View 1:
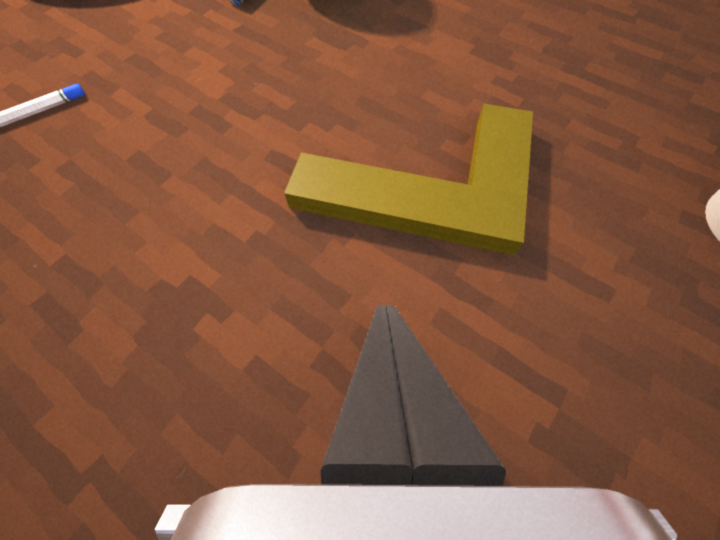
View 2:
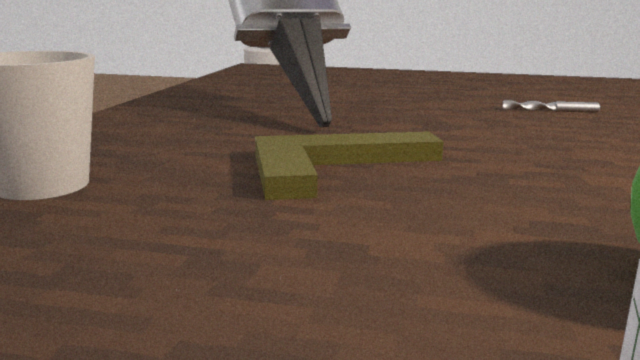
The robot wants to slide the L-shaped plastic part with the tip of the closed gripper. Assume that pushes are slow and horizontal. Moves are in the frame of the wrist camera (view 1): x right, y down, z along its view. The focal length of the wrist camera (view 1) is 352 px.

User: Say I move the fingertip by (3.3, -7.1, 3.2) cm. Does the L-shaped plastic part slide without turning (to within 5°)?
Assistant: Yes.

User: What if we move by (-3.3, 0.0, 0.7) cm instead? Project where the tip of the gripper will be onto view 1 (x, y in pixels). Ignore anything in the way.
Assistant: (318, 311)

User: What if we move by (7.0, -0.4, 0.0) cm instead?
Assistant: (533, 304)
